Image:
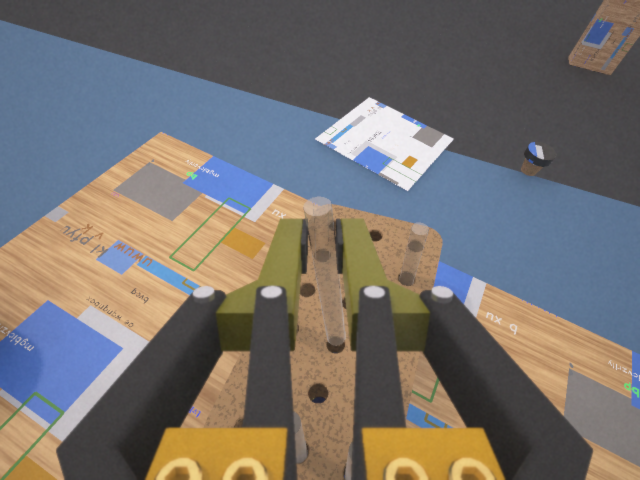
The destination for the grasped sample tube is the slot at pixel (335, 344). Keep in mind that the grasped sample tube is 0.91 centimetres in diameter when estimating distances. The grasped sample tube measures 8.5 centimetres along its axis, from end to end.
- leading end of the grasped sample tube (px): (336, 337)
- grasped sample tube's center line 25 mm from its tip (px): (332, 309)
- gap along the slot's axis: 30 mm
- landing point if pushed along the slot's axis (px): (335, 362)
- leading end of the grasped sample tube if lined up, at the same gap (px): (336, 317)
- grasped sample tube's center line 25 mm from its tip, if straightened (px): (336, 311)
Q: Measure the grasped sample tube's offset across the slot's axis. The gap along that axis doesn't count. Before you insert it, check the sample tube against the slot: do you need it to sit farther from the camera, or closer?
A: Farther
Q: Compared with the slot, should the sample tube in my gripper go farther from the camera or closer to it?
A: It should go farther from the camera.
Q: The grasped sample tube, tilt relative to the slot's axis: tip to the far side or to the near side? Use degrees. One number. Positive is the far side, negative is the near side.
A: -3
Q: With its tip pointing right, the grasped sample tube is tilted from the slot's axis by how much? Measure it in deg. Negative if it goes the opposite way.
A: 5
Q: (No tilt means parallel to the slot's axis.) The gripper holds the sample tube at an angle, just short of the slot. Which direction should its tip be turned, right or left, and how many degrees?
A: Left, 5 degrees
